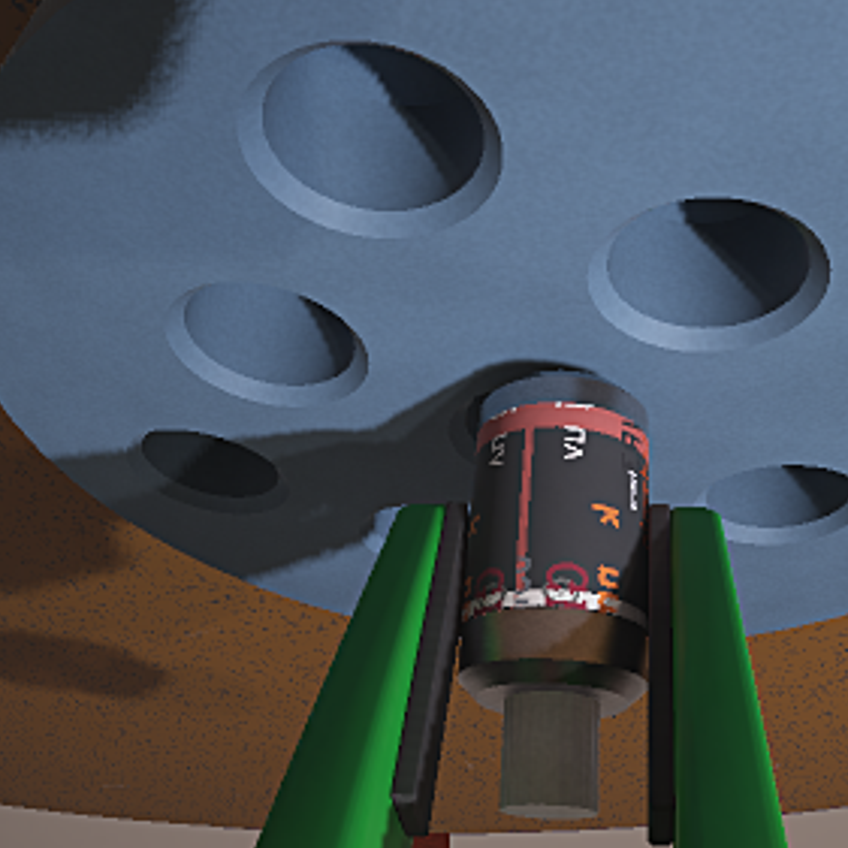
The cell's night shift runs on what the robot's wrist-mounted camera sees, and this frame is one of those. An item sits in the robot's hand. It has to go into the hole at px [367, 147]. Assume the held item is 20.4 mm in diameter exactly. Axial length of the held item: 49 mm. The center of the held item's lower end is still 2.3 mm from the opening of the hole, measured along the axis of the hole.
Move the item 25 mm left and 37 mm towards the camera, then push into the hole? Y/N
Yes. It's already straight, so go ahead.
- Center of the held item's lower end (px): [564, 406]
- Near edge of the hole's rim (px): [370, 59]
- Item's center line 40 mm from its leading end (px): [551, 730]
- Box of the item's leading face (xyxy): [497, 370, 631, 438]
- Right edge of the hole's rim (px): [481, 163]
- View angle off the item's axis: 60 degrees
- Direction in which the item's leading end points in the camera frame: [0.00, -0.80, 0.60]
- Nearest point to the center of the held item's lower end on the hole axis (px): [363, 164]
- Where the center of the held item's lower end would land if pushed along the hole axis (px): [565, 390]
